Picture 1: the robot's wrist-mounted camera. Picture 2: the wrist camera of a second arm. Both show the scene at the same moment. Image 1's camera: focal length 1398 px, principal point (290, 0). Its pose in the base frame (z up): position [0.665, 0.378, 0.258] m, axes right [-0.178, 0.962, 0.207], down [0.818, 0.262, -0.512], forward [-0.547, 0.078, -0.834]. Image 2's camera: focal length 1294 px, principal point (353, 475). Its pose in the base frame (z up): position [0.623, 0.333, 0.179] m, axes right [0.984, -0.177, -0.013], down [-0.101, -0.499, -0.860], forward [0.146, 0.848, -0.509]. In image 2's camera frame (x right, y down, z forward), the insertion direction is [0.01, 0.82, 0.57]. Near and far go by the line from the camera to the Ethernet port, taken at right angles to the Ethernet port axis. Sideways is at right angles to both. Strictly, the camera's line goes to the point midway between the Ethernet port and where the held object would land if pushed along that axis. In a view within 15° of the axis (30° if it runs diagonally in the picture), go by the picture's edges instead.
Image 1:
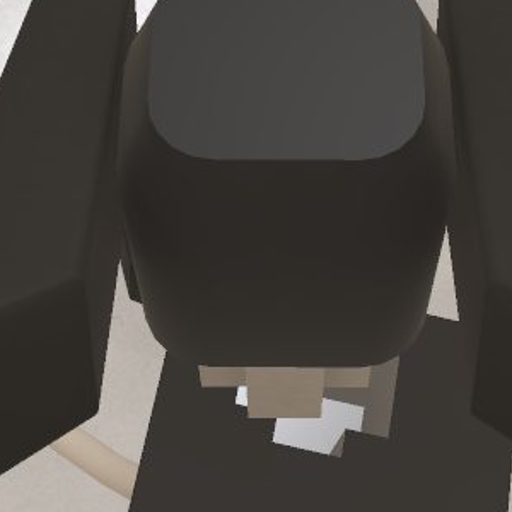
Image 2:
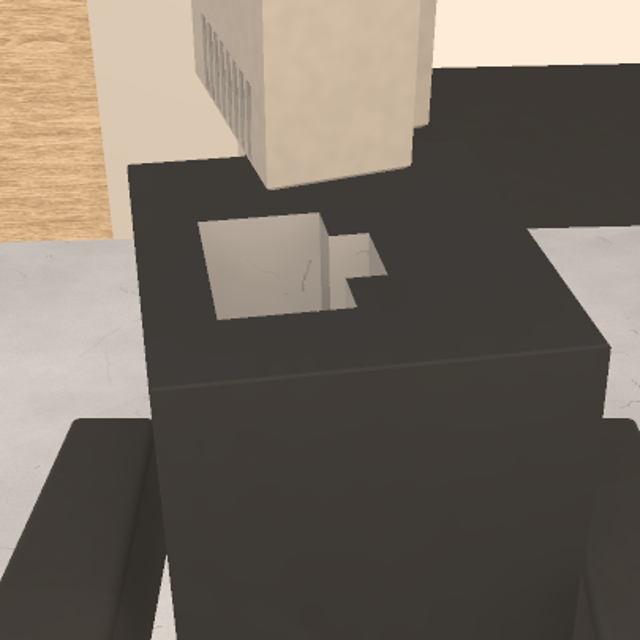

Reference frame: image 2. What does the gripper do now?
Swing the held Ethernet plug's tail end 8.0° away from the camera, pivoting on its tip. Roll it 10.0° clockwise, as seen from its tail end. Shift the held Ethernet plug 2 mm left and 4 mm away from the camera. Then slide it straight in.
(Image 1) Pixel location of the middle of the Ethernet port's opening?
(319, 377)
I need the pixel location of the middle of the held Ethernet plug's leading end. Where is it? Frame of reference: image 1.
(285, 342)
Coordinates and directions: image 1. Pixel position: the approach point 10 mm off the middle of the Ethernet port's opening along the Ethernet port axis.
(341, 333)
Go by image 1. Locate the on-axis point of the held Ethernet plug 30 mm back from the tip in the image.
(286, 143)
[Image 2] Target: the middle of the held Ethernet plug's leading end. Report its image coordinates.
(297, 121)
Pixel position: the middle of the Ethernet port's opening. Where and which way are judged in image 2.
(272, 262)
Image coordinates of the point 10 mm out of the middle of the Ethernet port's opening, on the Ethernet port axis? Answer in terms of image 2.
(263, 70)
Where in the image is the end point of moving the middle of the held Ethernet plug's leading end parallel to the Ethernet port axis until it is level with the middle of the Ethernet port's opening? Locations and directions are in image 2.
(303, 291)
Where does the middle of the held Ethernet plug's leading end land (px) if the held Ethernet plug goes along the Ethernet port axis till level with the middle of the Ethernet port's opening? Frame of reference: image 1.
(269, 379)
